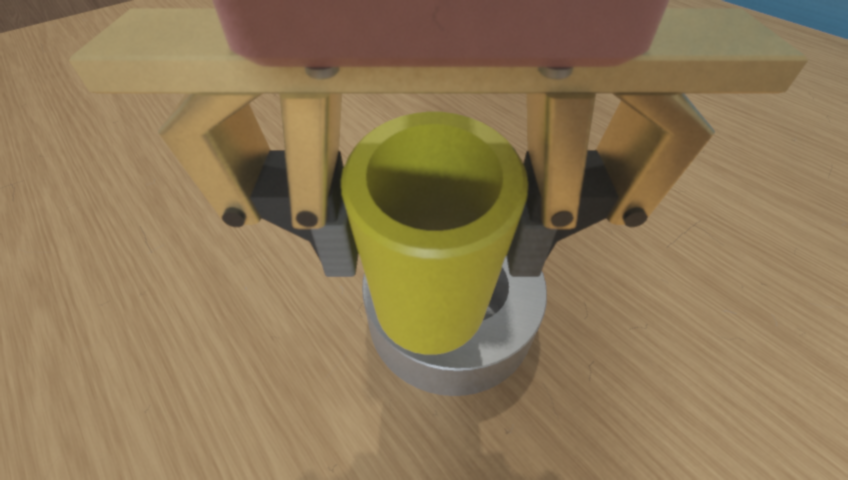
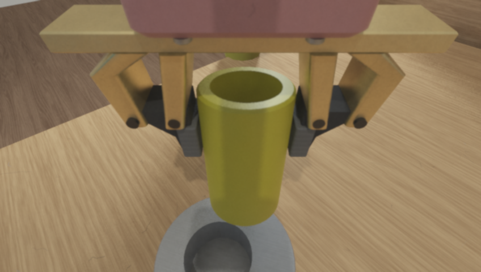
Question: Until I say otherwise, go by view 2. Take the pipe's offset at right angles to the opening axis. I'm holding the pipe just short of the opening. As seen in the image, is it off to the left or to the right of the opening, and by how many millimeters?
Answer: To the right, 17 mm

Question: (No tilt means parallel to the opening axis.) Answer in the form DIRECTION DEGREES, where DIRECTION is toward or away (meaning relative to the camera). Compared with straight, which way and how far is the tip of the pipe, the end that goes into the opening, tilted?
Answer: toward 9

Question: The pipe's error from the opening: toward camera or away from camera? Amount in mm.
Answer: Away from camera, 22 mm.

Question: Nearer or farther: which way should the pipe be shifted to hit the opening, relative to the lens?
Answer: Nearer
